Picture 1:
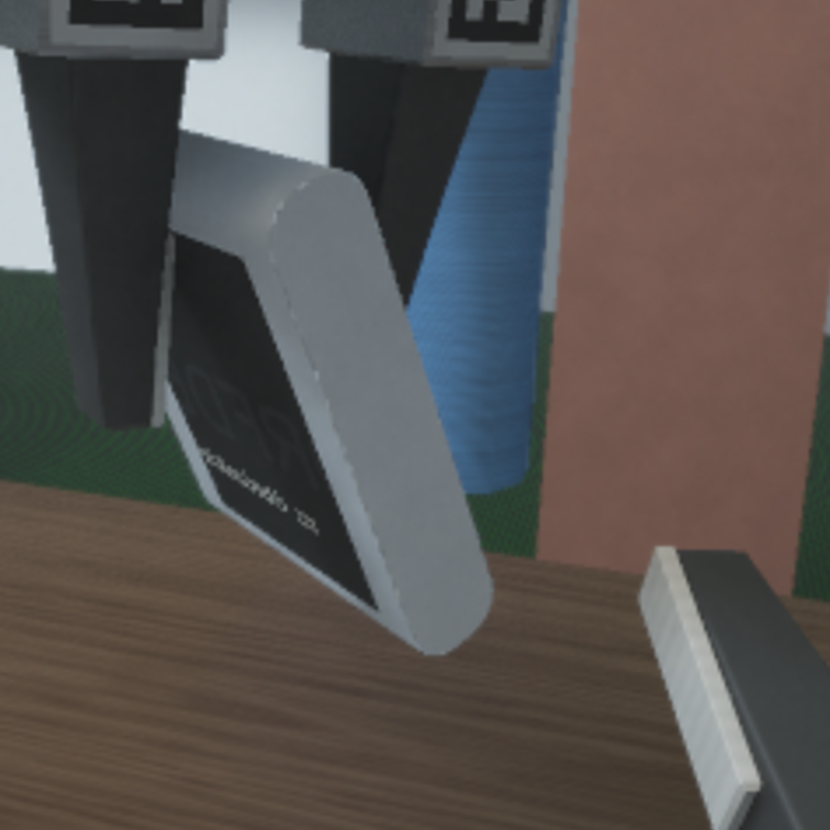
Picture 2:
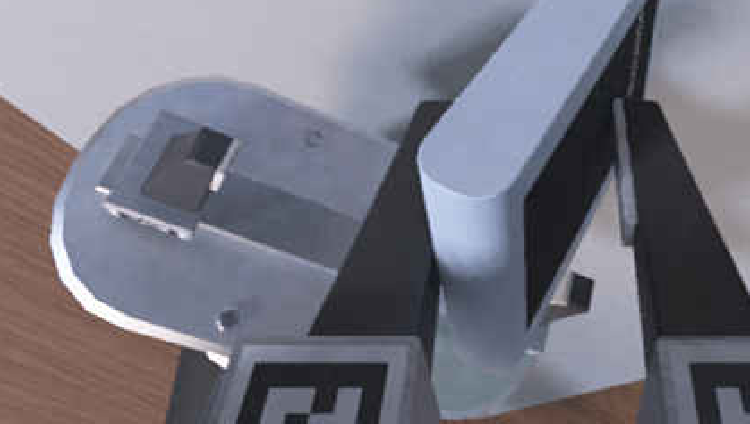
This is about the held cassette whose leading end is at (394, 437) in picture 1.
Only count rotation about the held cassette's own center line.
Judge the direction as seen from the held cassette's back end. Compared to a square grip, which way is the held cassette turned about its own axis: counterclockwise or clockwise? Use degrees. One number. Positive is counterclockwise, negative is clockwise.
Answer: -28
